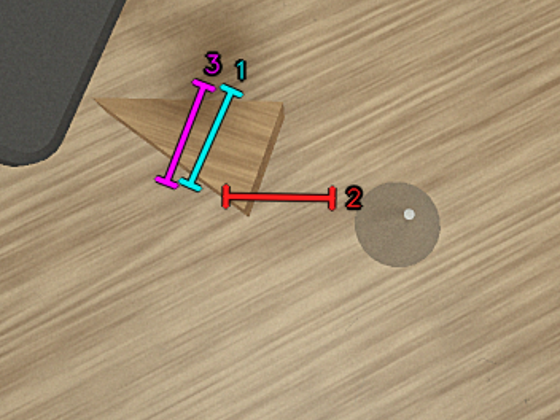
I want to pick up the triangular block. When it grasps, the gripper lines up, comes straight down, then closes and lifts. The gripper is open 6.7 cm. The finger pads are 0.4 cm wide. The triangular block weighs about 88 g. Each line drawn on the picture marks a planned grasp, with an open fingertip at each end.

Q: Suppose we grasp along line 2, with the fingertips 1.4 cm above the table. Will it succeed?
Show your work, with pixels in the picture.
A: Open fingertips: [225, 196] and [332, 198]
Way in: a finger hits the triangular block at [221, 187].
Answer: No.
